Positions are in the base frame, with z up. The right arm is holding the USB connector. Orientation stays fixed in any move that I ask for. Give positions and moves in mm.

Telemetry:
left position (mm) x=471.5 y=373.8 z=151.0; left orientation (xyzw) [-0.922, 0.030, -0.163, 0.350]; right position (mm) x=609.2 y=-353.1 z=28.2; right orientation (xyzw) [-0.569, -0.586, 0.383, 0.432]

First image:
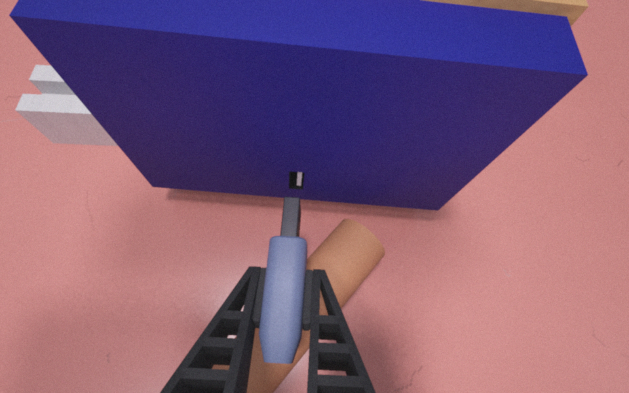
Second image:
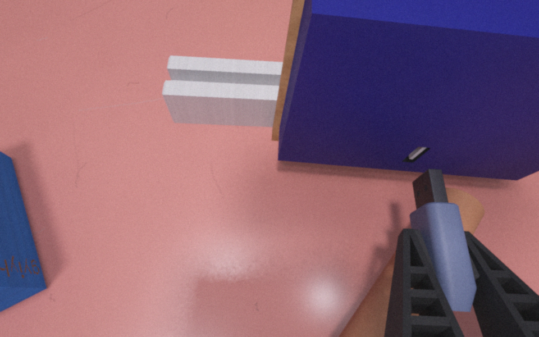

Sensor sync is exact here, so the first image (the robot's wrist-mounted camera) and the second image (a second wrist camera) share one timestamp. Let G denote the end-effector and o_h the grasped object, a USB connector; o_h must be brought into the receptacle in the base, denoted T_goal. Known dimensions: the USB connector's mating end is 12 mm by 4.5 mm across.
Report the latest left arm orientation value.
[-0.922, 0.030, -0.163, 0.350]
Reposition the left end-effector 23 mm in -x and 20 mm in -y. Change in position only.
x=-23.0 y=-20.0 z=0.0
